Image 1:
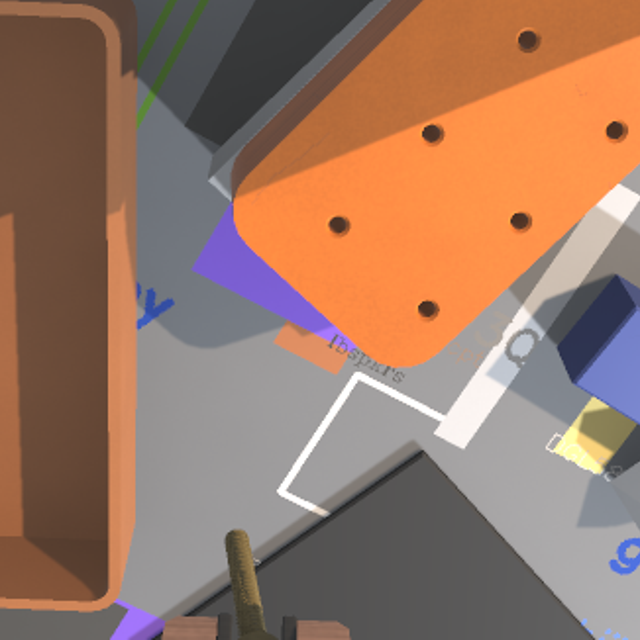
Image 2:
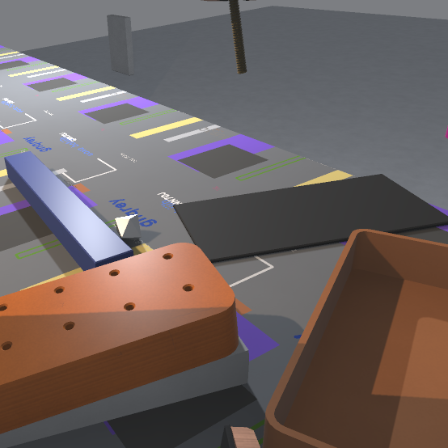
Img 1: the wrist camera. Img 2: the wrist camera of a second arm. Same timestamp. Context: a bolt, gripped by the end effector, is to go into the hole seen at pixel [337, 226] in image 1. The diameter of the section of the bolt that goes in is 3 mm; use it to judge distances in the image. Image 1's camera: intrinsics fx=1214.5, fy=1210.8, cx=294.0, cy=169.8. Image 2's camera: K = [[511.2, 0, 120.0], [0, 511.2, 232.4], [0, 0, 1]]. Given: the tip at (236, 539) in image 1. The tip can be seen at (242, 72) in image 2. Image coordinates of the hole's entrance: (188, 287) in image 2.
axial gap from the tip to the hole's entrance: 75.1 mm
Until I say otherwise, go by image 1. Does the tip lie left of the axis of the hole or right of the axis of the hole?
left
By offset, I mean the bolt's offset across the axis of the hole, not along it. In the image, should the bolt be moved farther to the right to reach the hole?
Yes
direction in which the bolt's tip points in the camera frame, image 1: [-0.14, -0.26, 0.95]
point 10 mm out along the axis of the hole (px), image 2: (185, 266)
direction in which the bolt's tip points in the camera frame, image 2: [0.23, 0.85, 0.46]
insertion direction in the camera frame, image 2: [0.18, 0.84, 0.52]
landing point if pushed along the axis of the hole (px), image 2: (254, 271)
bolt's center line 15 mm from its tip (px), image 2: (235, 20)
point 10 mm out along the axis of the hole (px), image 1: (343, 243)
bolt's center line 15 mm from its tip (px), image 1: (249, 615)
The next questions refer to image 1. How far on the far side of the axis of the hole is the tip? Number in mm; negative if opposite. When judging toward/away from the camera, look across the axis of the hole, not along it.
12.7
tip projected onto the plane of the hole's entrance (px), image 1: (227, 314)
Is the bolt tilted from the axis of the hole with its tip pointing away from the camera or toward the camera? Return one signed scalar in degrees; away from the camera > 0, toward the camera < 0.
-1.8
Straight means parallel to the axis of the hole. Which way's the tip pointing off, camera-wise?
Toward the camera.
